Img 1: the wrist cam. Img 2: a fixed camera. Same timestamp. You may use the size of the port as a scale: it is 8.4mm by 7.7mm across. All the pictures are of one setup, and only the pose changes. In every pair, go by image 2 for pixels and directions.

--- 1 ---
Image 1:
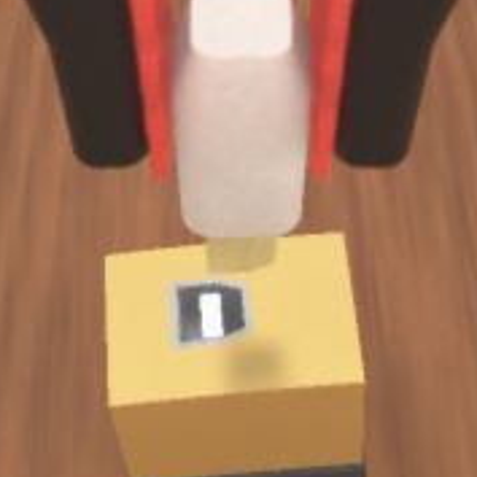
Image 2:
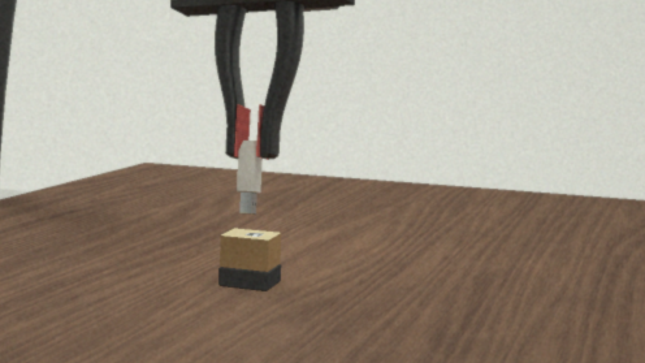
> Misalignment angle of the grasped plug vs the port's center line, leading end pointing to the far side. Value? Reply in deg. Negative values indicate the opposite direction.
-13.2

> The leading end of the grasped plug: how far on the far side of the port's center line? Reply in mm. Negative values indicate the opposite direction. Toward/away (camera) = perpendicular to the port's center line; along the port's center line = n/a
1.1

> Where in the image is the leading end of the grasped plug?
(247, 213)

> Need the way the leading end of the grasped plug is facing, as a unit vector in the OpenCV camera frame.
[-0.05, 1.00, 0.04]

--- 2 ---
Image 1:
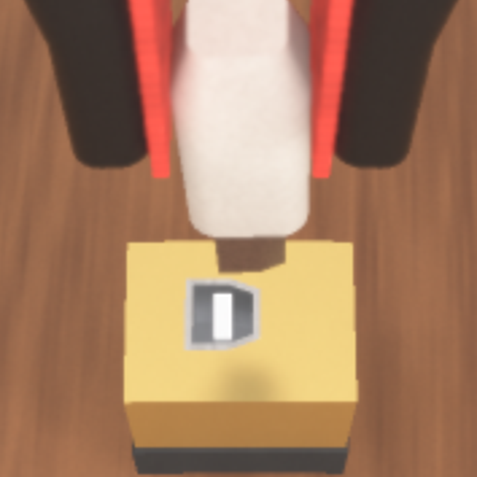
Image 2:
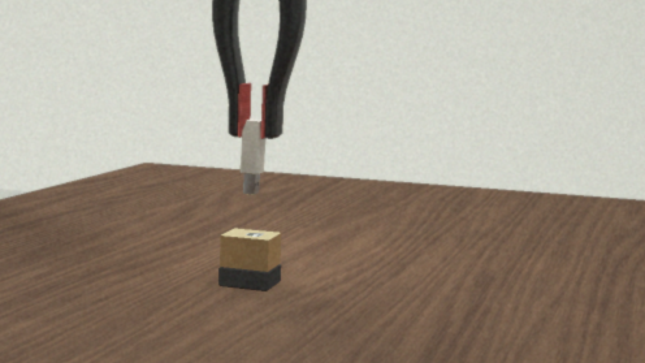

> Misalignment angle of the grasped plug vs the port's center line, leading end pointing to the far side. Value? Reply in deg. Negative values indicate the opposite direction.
0.7

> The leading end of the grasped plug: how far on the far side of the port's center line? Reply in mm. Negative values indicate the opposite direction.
2.7

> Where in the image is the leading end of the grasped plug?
(250, 193)

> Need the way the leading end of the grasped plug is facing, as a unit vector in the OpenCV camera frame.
[-0.05, 0.96, 0.28]

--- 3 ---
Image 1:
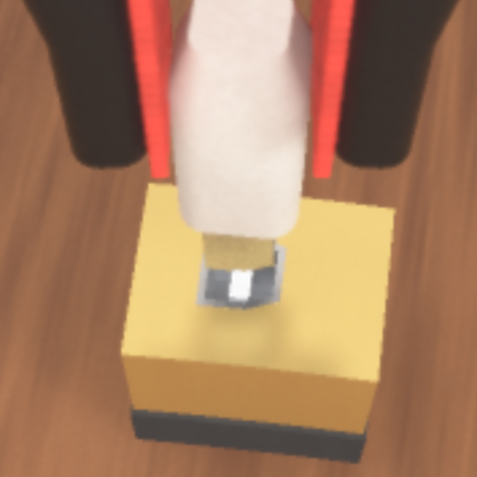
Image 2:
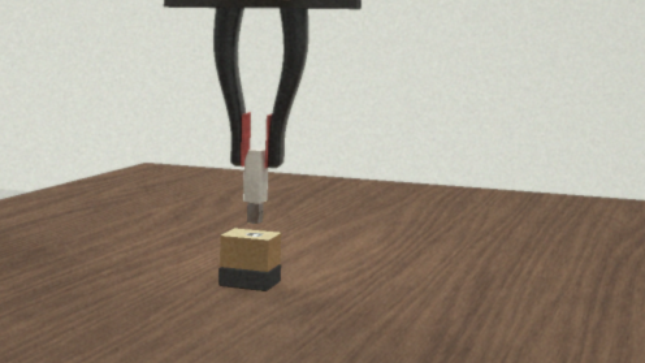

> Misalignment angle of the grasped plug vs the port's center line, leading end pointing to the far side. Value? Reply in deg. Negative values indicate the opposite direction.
-0.3

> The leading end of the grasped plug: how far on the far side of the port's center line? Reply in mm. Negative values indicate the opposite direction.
-0.2

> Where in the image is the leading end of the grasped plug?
(254, 222)

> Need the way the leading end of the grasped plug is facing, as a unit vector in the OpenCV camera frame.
[-0.02, 0.97, 0.26]

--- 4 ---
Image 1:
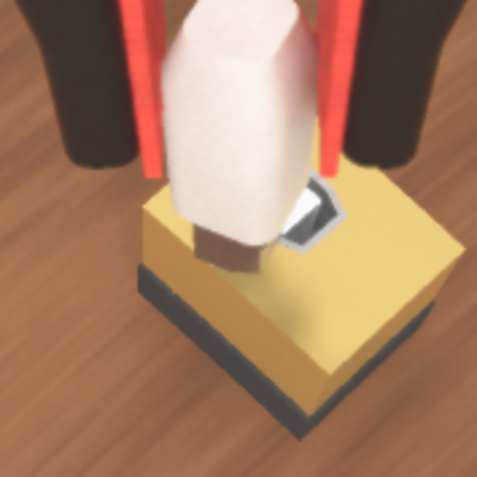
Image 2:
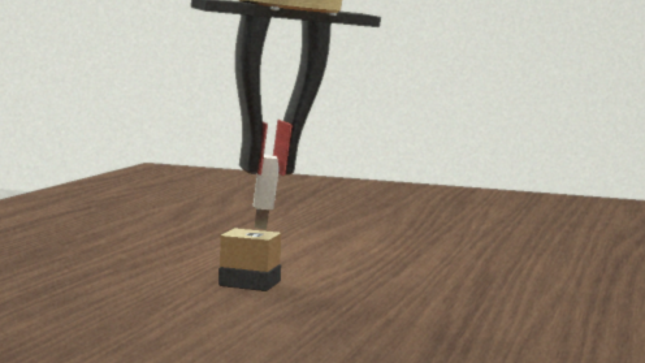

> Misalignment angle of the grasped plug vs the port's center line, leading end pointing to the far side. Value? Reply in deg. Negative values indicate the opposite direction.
3.0

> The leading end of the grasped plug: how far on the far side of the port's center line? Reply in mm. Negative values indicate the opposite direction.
7.9

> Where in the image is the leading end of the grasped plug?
(260, 227)

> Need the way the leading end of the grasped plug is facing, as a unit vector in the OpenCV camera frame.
[-0.11, 0.94, 0.32]

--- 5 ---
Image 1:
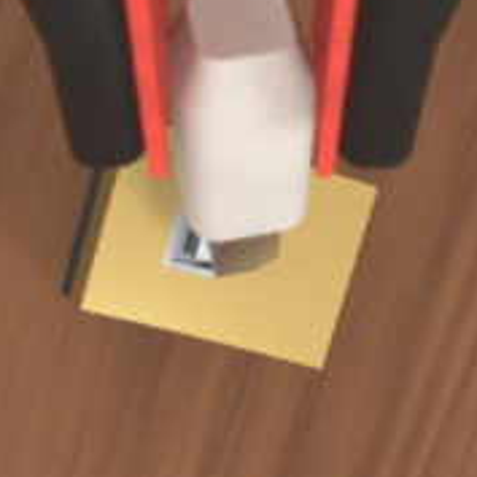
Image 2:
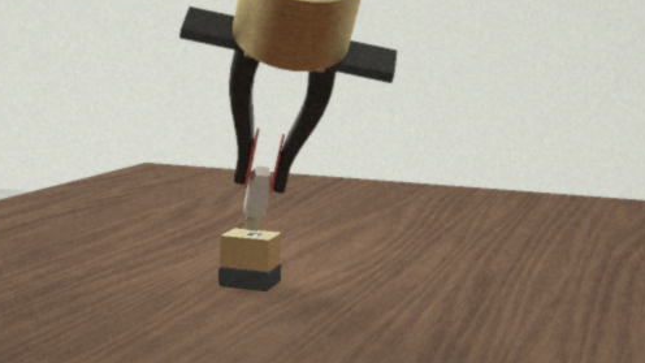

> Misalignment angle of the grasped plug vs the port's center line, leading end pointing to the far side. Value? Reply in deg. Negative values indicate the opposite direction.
31.7

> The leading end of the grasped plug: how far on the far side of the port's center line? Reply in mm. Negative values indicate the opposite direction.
0.9

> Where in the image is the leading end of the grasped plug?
(250, 226)

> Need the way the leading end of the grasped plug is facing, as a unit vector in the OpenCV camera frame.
[-0.11, 0.67, 0.73]
